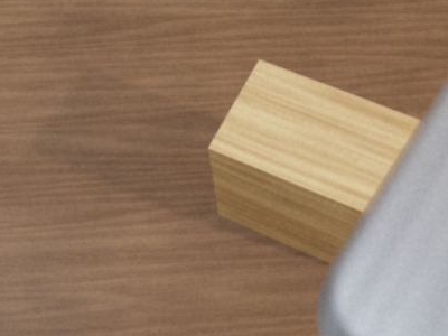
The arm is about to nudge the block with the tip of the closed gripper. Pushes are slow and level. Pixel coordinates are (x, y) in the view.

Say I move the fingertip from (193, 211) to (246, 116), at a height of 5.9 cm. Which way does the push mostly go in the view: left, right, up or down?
up

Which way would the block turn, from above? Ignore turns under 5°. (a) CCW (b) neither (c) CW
c
